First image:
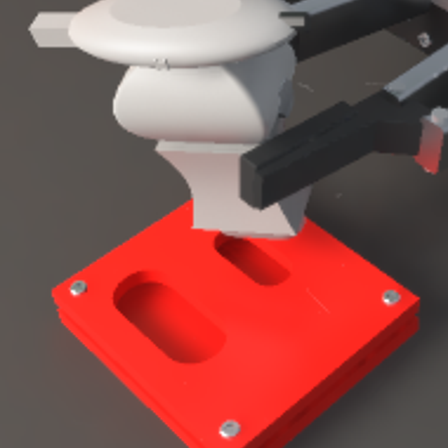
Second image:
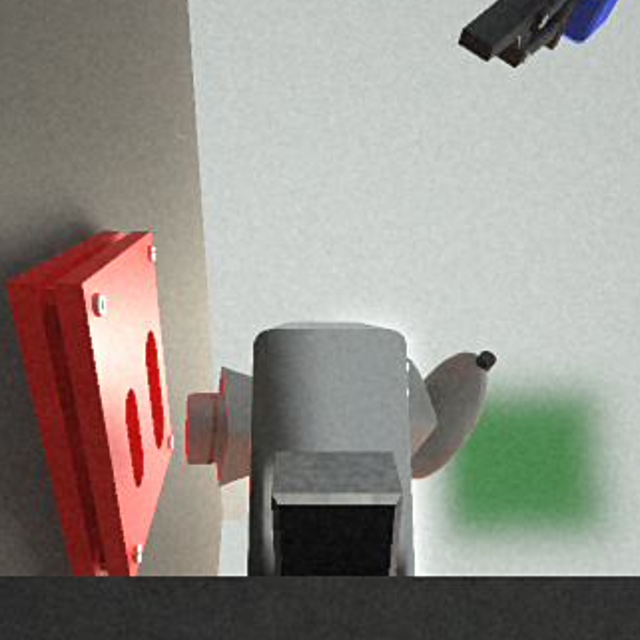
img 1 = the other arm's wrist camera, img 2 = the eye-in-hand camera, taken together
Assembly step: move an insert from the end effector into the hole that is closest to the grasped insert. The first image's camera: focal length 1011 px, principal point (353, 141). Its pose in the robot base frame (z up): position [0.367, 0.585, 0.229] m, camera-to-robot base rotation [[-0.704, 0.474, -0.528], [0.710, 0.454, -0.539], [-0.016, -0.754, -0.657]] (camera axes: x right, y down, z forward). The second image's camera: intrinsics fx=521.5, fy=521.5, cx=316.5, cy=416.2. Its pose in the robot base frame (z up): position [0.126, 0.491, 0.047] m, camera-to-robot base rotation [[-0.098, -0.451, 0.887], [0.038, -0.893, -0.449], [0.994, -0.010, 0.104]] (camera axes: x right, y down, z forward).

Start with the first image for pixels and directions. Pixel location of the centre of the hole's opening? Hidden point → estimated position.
(252, 255)
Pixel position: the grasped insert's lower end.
(261, 223)
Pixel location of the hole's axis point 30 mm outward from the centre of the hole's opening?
(243, 179)
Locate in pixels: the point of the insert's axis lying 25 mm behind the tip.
(237, 163)
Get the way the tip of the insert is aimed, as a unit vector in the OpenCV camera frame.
[0.19, 0.69, 0.70]
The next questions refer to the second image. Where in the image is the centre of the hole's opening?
(135, 439)
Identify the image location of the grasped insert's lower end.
(187, 430)
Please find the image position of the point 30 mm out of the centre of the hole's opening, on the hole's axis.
(250, 437)
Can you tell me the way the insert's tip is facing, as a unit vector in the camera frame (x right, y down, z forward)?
[-0.96, 0.03, -0.29]
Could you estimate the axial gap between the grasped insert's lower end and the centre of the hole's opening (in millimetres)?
13.9 mm
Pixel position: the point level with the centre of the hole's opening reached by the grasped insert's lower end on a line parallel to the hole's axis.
(132, 431)
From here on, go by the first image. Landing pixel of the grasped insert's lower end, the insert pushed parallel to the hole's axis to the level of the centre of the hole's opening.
(265, 257)
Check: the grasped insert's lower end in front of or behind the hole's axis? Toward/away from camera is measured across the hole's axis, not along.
In front
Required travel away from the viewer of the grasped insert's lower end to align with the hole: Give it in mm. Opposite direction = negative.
1.5
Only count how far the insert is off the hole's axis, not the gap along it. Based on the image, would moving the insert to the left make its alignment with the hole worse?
No
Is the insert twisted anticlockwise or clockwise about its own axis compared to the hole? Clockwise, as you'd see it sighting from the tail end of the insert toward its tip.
Anticlockwise
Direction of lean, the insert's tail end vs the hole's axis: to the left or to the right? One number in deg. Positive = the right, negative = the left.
-11
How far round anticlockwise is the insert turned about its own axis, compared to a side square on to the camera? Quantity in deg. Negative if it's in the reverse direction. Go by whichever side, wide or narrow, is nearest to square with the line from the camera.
-34
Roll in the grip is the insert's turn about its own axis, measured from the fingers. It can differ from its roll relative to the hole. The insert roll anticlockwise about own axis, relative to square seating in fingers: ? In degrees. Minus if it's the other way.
31
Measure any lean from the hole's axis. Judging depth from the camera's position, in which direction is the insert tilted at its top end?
Toward the camera's position
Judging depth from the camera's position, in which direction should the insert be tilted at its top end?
Away from the camera's position
